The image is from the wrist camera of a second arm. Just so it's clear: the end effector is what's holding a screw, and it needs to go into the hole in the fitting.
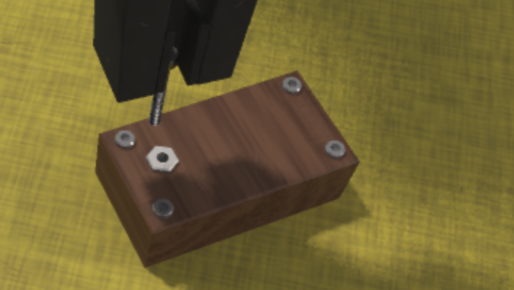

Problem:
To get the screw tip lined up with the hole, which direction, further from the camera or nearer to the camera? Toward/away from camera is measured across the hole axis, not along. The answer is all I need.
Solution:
further
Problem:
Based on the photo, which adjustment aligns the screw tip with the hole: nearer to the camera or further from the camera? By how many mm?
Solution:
1.9 mm further
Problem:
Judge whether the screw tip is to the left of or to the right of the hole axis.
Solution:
left
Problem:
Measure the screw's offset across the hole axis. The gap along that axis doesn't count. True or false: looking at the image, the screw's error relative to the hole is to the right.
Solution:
False
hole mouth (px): (162, 157)
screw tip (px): (154, 121)
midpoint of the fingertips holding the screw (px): (161, 60)
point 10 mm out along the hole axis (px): (167, 134)
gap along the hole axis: 16.6 mm
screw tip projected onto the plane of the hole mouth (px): (146, 160)
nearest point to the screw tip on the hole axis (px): (171, 118)
